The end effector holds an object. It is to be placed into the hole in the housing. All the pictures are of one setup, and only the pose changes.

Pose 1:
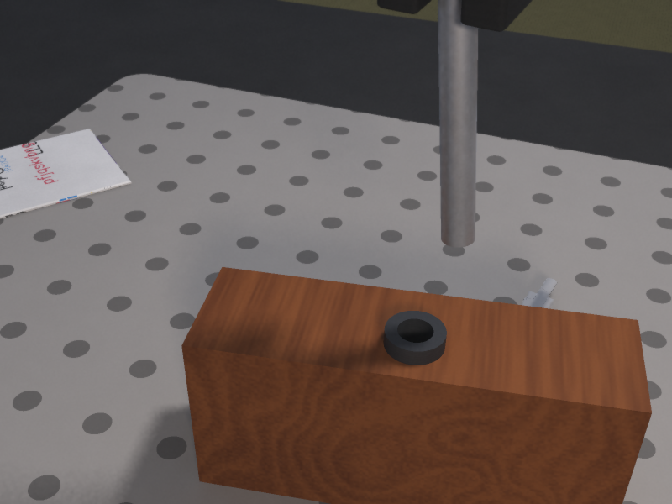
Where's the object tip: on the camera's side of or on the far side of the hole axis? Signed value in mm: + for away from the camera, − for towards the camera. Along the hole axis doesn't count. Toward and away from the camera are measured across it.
3.3
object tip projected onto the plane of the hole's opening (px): (448, 325)

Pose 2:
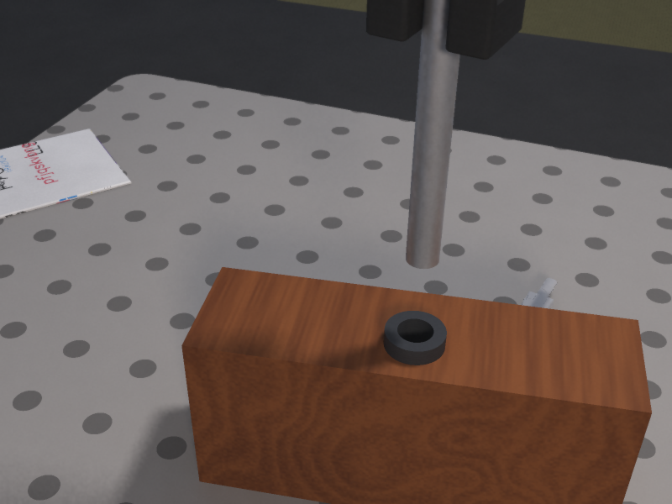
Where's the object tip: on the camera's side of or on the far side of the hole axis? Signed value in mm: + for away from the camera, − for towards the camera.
-0.1
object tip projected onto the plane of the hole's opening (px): (416, 330)

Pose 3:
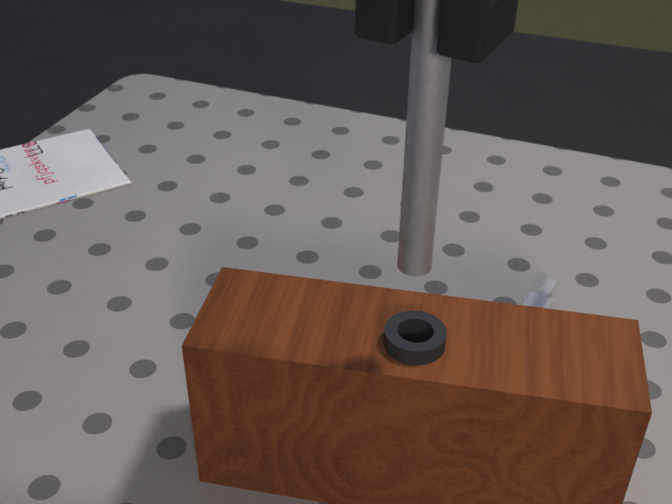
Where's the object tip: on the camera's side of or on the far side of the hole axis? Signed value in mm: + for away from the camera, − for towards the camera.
-5.0
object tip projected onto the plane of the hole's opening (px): (408, 342)

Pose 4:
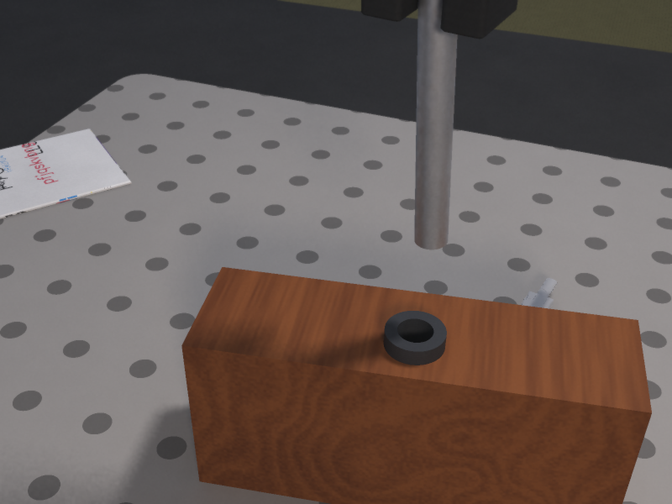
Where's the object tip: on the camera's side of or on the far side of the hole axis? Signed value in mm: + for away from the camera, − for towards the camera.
4.2
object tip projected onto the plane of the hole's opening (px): (423, 321)

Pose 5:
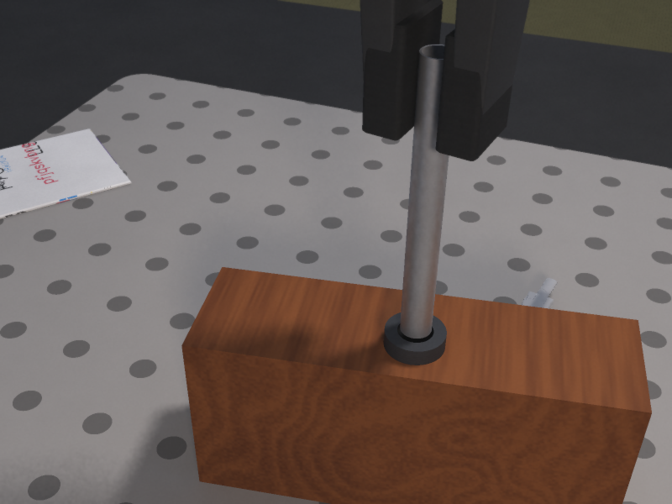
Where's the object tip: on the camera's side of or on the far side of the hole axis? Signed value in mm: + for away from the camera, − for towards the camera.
0.0
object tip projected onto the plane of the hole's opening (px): (415, 330)

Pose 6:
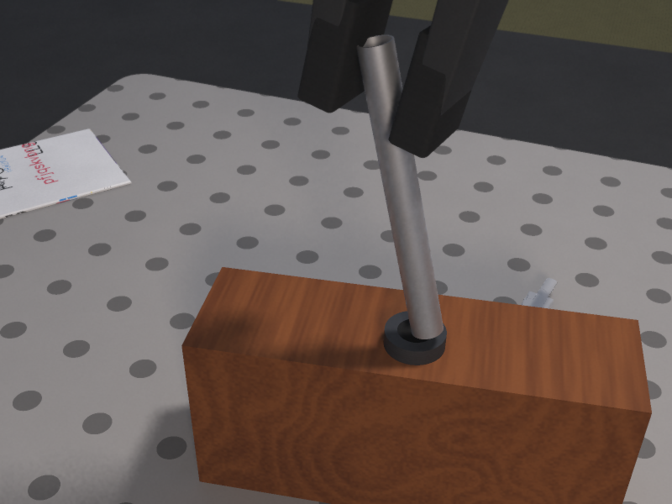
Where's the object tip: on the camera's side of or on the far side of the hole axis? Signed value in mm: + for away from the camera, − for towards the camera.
-3.0
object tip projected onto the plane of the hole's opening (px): (426, 339)

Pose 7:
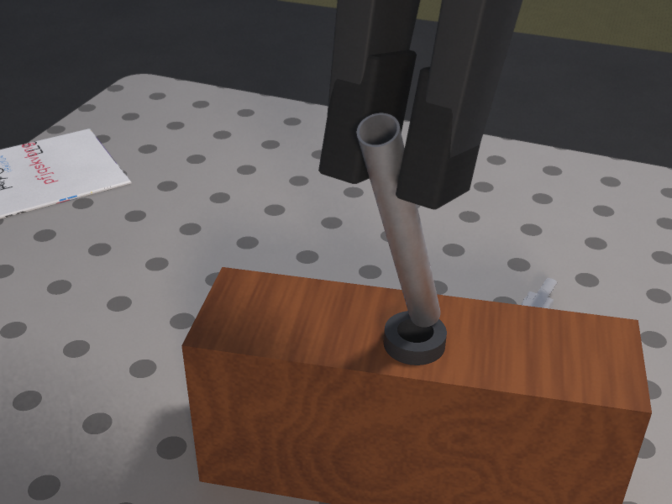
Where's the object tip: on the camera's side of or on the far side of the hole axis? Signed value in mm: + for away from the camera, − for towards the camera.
5.2
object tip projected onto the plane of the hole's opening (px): (424, 318)
